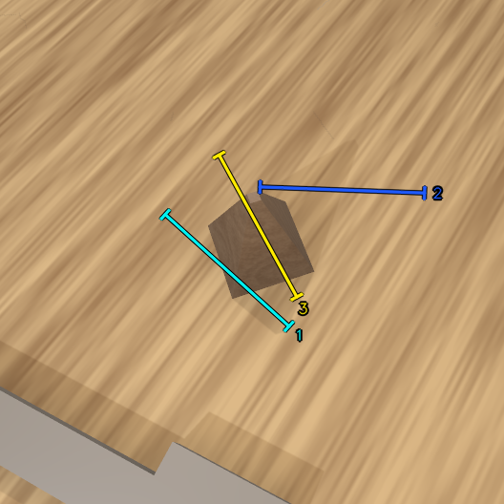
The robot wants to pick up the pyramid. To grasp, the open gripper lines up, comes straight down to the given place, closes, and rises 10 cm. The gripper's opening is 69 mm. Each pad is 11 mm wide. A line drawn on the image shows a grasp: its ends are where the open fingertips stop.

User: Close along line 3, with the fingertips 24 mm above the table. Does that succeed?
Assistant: Yes
